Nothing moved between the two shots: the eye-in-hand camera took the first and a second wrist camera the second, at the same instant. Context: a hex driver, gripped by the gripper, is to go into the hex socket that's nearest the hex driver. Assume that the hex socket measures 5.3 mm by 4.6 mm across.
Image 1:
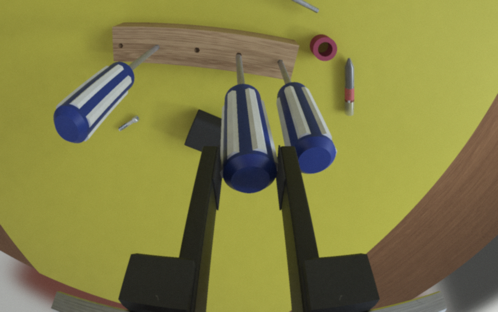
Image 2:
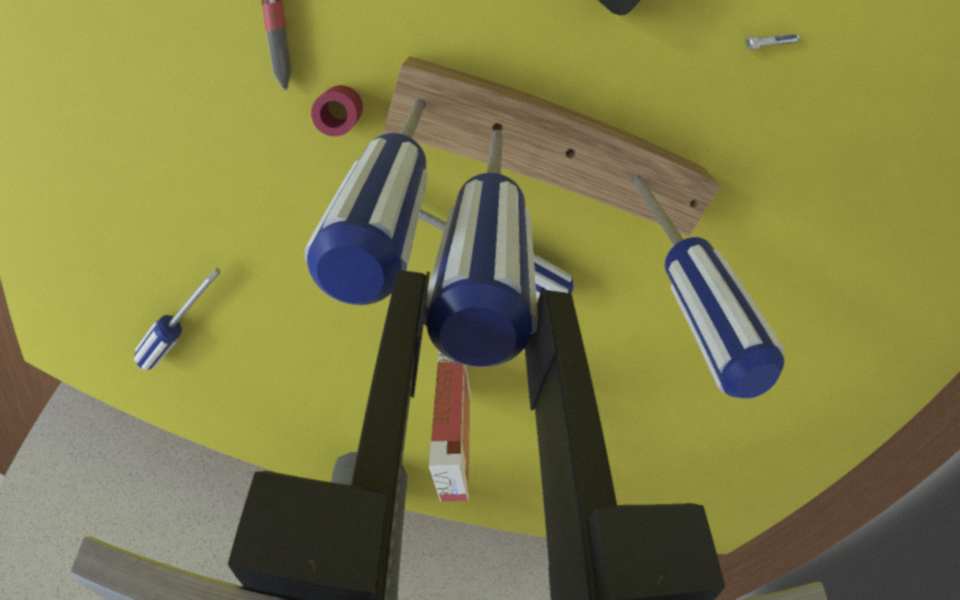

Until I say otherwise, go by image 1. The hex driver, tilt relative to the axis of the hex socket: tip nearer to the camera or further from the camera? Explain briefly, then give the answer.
Tip at (238, 56)
50 mm back along its center line: (240, 80)
If it were straight, that would be at (235, 77)
The difference has a component of 2.1 px further from the camera
At about 1.44 px/mm, that's 2.1 / 1.44 = 1.5 mm
Its back end leans asin(1.5 / 50) = 2° that way, so its tip points nearer to the camera
=> nearer
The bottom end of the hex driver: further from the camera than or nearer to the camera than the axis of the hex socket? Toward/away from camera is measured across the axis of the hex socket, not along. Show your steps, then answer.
Image 1: tip at (238, 56), hex socket at (238, 55)
Image 2: tip at (497, 134), hex socket at (497, 127)
Let g be the gap along the axis, d the offset away from image 1's camera, and s the offset to the right in image 1
s ≈ 0.0 mm
In image 1 it looks 1.1 mm out along the axis: 0.27 g + 0.96 d = 1.1
In image 2 it looks 2.9 mm out along the axis: 0.3 g - 0.86 d - 0.41 s = 2.9
Solving: g = 7.2 mm, d = -0.9 mm
=> nearer
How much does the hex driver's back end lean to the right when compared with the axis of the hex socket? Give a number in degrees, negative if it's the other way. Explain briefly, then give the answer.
Tip at (238, 56)
50 mm back along its center line: (240, 80)
If it were straight, that would be at (235, 77)
The difference has a component of 5.7 px to the right
At about 1.56 px/mm, that's 5.7 / 1.56 = 3.7 mm
Its back end leans asin(3.7 / 50) = 4° that way, so its tip points to the left
=> 4
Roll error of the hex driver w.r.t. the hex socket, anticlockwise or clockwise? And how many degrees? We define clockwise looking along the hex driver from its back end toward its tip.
anticlockwise, 9°
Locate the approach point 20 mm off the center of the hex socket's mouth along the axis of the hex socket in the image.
(237, 62)
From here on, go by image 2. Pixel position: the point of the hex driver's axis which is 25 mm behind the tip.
(495, 151)
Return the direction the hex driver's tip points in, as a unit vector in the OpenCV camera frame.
[0.06, -0.57, 0.82]
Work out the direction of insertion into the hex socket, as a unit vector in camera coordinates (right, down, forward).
[0.00, -0.61, 0.79]
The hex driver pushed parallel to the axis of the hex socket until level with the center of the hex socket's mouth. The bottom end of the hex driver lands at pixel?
(496, 129)
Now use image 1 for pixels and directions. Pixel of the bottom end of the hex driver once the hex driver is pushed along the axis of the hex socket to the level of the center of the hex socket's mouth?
(238, 54)
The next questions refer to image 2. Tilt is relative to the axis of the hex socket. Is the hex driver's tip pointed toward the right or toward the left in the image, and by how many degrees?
Toward the right, 3°
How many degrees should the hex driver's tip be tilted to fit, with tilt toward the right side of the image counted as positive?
-3°
